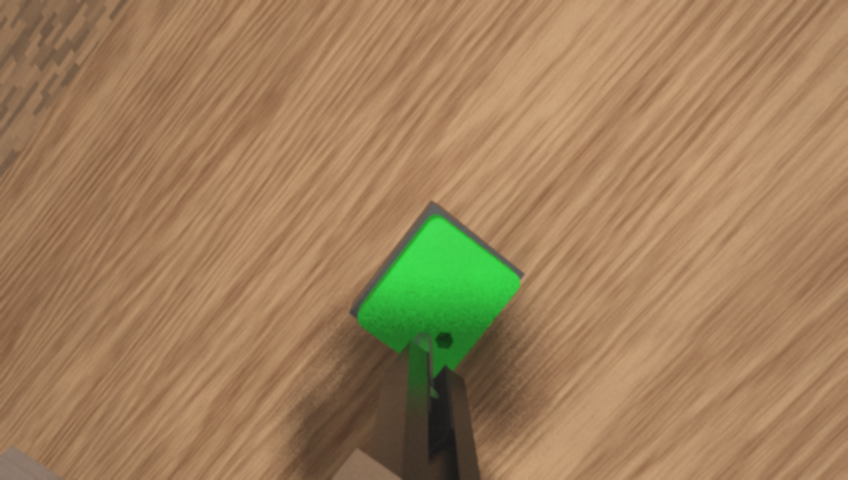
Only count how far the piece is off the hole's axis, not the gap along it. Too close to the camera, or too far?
Too close.
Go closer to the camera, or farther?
Farther.
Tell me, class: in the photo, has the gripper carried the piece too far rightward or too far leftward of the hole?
It has carried it too far leftward.
